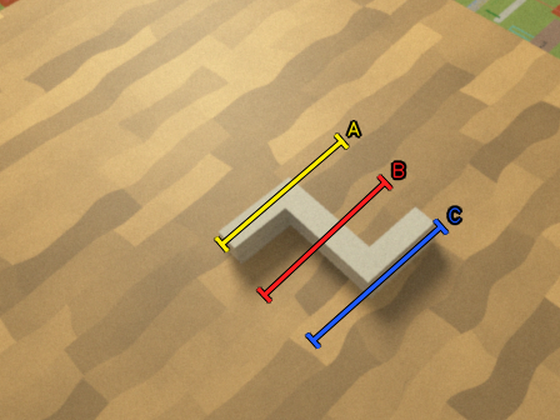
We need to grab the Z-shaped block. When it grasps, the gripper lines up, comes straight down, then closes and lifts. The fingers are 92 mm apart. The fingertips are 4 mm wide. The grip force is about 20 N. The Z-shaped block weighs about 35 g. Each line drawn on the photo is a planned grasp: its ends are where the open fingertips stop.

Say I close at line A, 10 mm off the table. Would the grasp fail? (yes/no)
yes
